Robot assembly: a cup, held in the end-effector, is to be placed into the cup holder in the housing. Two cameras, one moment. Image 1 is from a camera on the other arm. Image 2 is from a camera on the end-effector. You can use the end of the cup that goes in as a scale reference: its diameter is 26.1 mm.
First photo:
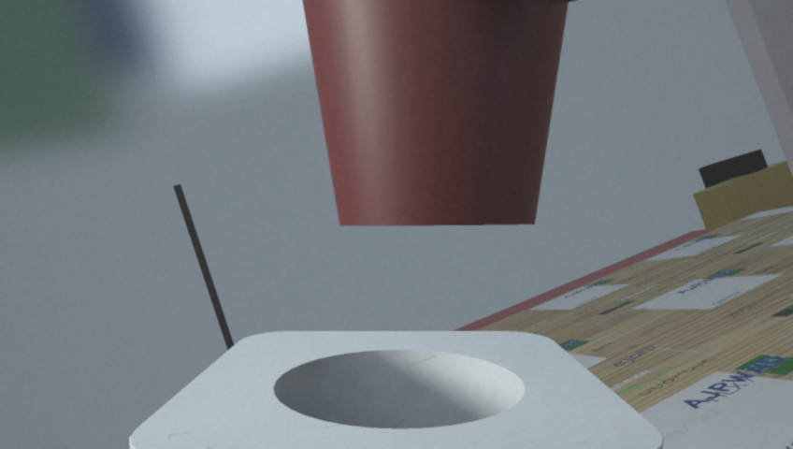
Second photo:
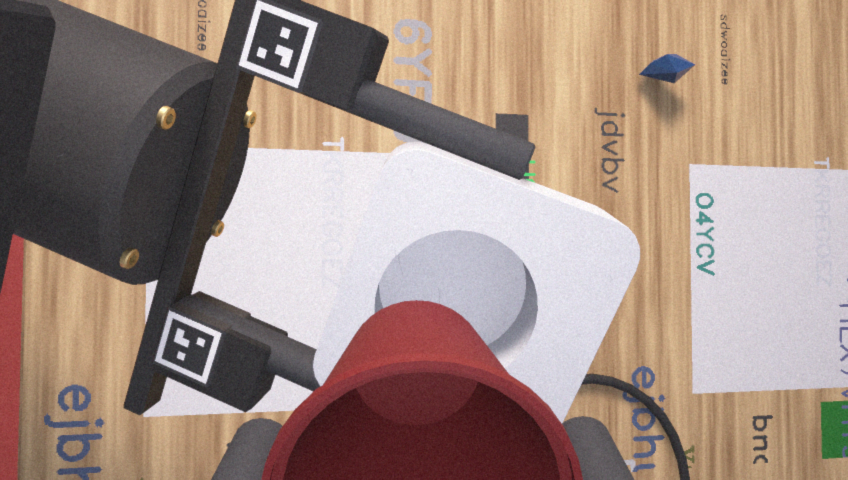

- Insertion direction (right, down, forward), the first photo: [0.00, 1.00, 0.03]

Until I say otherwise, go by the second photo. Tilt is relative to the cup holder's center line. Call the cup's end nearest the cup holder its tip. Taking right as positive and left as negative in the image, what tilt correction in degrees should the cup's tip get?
2°

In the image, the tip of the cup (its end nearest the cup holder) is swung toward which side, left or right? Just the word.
left
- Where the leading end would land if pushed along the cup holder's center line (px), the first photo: [435, 397]
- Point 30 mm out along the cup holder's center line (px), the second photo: [465, 370]
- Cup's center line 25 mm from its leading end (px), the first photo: [434, 40]
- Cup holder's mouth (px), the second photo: [456, 309]
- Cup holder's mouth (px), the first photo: [399, 380]
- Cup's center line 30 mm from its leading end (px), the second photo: [420, 461]
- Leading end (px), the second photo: [416, 365]
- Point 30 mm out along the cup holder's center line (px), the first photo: [399, 181]
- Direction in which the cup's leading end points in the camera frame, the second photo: [-0.03, -0.26, 0.97]
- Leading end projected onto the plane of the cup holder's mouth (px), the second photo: [416, 317]
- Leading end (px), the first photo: [436, 225]

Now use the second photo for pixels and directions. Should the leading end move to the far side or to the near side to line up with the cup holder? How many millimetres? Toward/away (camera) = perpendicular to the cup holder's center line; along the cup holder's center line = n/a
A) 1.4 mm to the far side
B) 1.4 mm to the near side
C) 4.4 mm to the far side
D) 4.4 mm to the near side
B

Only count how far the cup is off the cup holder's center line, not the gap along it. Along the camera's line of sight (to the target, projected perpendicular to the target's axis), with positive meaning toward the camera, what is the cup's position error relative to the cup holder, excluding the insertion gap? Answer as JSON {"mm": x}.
{"mm": -1.4}
